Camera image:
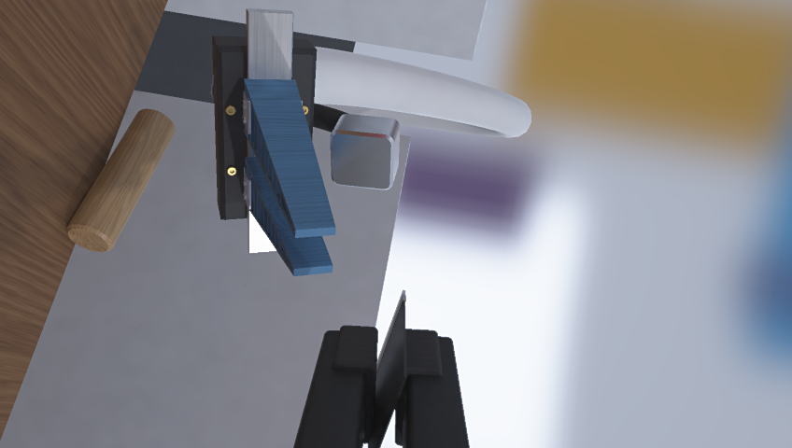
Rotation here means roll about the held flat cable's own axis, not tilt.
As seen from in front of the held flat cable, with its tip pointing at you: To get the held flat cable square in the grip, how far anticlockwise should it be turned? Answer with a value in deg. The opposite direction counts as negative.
-16
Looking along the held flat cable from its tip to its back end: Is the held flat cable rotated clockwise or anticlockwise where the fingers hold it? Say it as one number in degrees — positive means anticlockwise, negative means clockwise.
16
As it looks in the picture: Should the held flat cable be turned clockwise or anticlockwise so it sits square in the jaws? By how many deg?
anticlockwise, 16°
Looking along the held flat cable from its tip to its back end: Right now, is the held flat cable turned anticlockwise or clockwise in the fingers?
anticlockwise
